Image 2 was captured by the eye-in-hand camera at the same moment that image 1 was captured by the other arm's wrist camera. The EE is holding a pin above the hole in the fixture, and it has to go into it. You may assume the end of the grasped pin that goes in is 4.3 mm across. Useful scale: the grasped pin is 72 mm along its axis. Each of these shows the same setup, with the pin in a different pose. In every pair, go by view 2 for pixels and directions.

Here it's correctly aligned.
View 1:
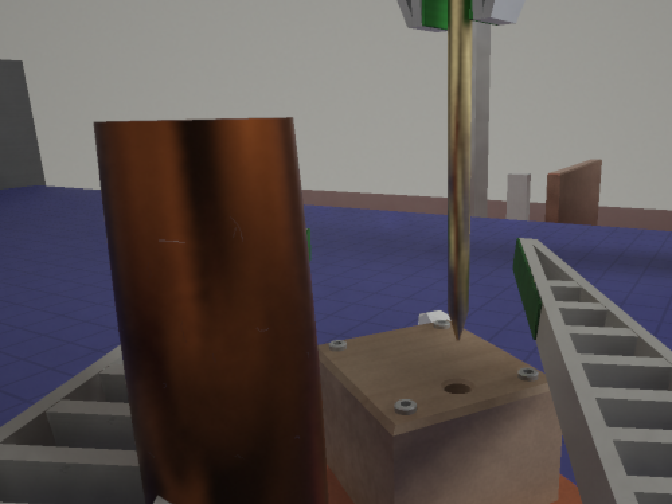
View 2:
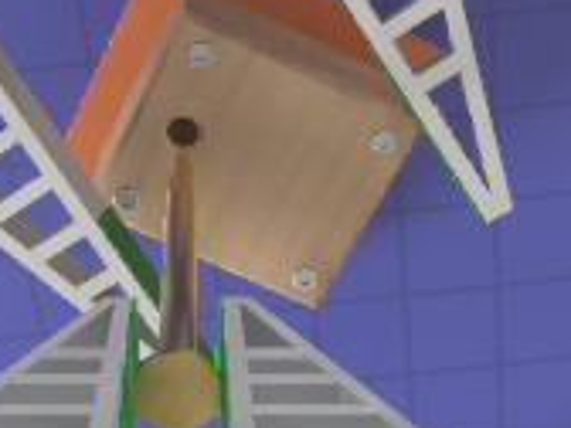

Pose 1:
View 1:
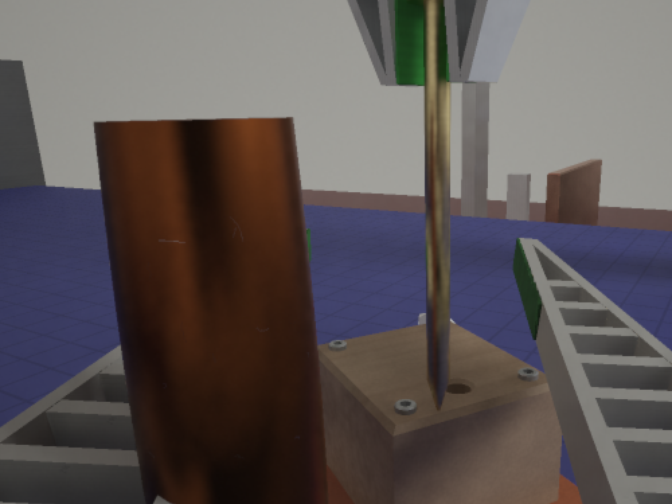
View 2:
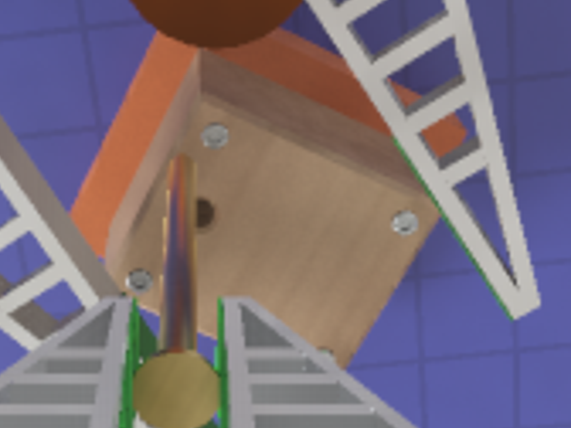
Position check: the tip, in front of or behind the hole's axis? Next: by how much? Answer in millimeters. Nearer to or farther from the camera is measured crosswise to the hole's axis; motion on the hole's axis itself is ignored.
in front, 11 mm
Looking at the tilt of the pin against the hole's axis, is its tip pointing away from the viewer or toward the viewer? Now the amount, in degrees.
0°
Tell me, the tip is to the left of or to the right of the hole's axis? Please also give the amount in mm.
left, 3 mm
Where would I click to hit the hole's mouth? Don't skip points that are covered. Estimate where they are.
(198, 215)
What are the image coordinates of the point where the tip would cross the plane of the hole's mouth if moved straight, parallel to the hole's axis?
(182, 153)
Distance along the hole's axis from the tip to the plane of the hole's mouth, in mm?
0 mm
